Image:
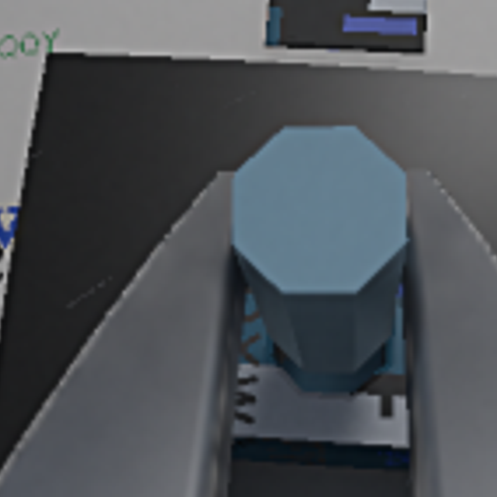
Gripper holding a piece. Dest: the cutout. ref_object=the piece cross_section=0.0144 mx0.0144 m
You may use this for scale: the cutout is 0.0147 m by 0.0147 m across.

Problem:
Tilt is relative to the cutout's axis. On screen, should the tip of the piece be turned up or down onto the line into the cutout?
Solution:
down

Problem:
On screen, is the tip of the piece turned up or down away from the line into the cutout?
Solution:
up

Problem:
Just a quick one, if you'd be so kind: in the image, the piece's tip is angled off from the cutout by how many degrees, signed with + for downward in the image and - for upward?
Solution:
-3.3°
